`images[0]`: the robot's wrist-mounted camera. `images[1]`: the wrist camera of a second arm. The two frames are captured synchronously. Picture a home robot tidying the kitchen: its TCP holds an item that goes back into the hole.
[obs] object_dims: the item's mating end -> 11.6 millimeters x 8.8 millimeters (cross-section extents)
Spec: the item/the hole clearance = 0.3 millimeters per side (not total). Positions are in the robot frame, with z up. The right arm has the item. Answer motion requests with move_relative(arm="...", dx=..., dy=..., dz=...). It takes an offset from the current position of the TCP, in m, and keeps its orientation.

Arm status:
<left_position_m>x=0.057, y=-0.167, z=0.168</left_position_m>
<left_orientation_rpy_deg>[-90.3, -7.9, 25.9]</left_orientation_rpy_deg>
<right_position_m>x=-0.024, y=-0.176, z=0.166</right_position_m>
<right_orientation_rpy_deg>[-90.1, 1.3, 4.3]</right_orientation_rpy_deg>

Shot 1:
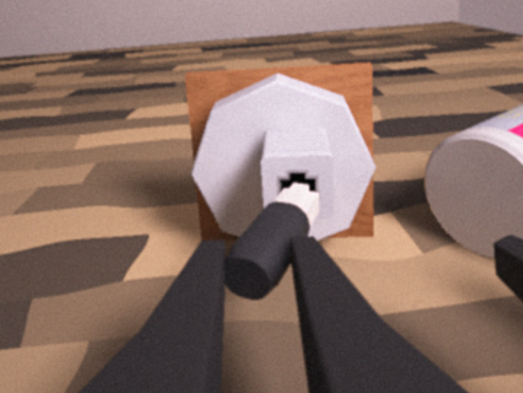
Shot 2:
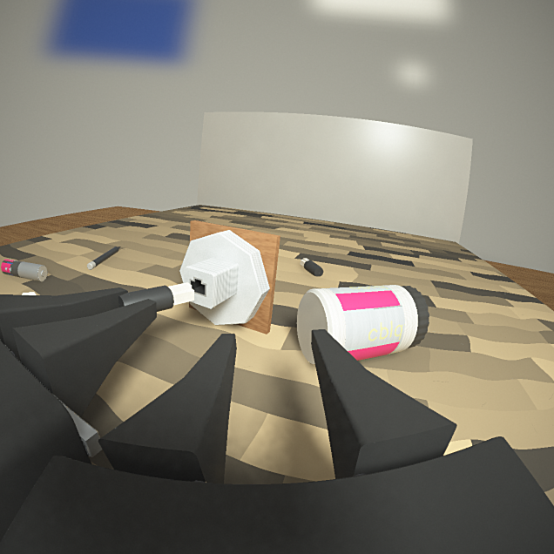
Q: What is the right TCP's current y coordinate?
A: -0.176

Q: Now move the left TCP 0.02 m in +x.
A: move_relative(arm="left", dx=0.020, dy=0.000, dz=0.000)
